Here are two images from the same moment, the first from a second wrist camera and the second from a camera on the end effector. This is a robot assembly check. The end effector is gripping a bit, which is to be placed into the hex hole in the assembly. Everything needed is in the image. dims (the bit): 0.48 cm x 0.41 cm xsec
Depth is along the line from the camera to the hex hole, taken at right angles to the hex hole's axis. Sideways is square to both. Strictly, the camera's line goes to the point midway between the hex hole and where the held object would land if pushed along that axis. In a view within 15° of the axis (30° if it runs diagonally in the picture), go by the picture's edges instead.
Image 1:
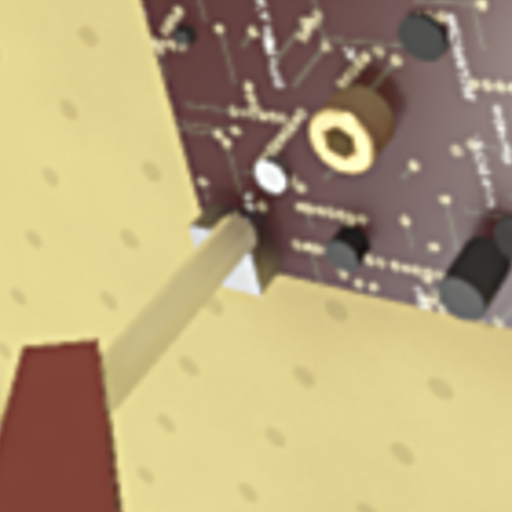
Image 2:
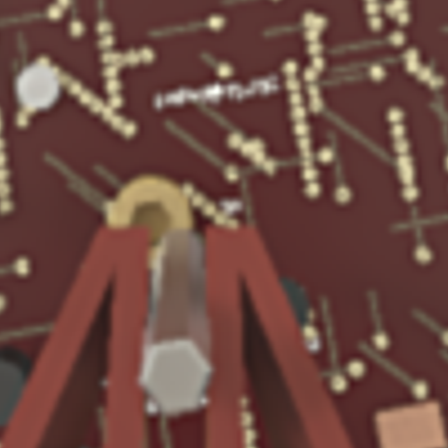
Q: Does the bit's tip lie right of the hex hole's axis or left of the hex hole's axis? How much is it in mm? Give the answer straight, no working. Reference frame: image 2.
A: 3.5 mm right
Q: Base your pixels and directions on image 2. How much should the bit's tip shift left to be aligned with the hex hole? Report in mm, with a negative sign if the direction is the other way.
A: 3.5
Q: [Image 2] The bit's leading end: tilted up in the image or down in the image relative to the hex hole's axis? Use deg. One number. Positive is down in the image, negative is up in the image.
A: -1
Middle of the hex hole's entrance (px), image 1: (340, 142)
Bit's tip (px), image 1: (240, 229)
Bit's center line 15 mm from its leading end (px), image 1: (170, 311)
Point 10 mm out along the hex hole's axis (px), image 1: (302, 186)
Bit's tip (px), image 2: (179, 251)
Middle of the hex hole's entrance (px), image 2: (150, 224)
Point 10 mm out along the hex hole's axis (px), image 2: (148, 235)
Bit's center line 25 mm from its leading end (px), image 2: (178, 292)
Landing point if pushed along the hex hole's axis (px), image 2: (181, 224)
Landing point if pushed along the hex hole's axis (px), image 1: (337, 119)
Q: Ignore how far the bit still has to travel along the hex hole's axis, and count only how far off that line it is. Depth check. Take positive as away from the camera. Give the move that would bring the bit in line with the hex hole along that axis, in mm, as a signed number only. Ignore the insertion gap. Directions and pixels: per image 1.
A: +2.9
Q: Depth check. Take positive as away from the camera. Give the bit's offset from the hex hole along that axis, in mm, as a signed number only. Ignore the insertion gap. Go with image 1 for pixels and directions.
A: -2.9
